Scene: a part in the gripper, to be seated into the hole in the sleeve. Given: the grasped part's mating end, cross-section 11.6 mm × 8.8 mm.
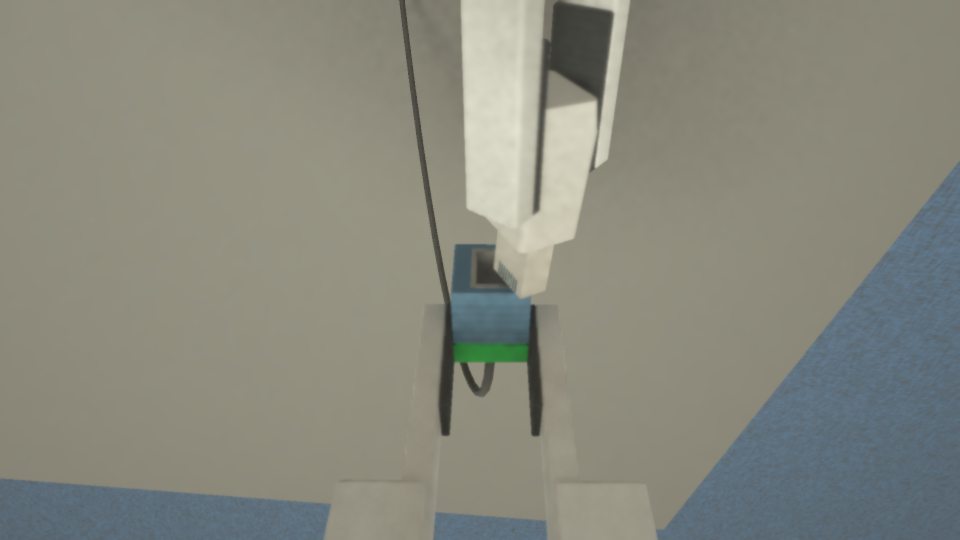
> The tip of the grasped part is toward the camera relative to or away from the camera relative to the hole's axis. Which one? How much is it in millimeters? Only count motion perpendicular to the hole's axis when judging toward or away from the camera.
Toward, 4.9 mm
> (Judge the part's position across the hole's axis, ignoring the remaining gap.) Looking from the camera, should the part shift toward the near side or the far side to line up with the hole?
Far side
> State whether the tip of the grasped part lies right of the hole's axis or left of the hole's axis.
Right
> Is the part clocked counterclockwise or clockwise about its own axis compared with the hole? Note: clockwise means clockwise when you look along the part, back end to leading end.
Counterclockwise
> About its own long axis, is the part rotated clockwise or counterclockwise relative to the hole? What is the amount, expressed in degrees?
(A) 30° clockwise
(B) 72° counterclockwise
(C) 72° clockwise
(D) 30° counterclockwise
D
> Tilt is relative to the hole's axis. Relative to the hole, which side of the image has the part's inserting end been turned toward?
Left
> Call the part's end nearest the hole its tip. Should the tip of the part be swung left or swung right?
It should be swung right.
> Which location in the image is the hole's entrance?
(490, 267)
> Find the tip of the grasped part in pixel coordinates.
(518, 280)
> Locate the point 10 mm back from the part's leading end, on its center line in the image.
(524, 244)
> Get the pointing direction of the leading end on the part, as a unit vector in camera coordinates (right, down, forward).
[-0.07, 0.77, 0.64]
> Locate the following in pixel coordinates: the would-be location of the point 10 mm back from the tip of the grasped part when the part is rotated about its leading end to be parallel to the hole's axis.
(520, 245)
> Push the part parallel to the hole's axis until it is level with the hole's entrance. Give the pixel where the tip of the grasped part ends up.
(518, 282)
